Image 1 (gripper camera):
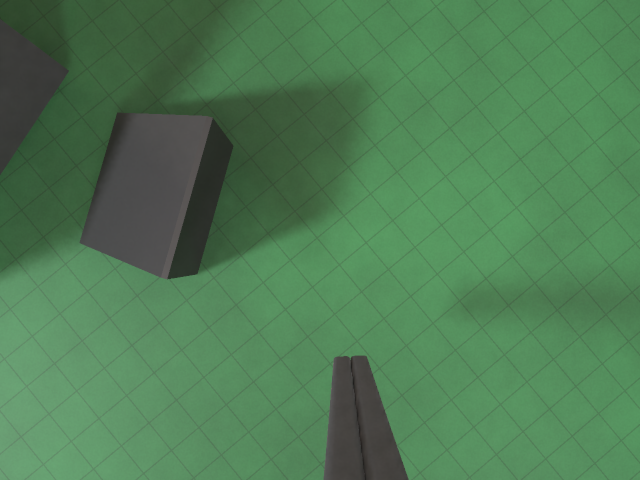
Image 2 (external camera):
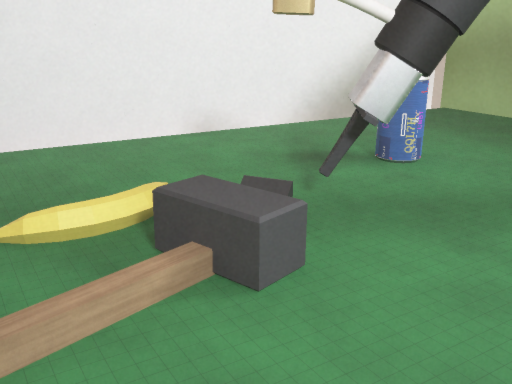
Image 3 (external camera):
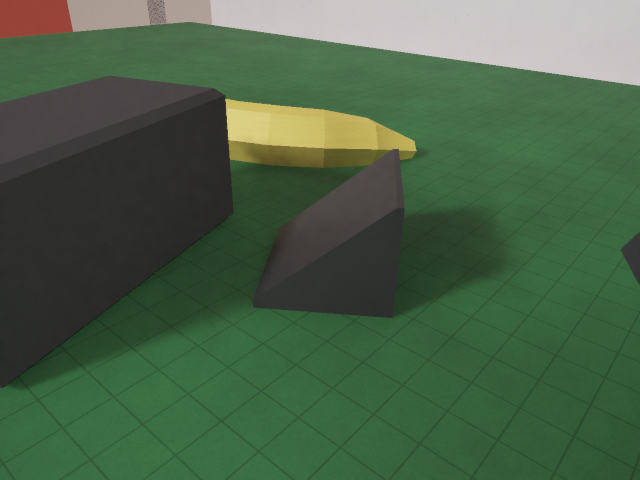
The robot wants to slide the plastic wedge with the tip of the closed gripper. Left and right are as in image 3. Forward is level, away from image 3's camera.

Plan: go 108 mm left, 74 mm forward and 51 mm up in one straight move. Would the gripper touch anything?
No.
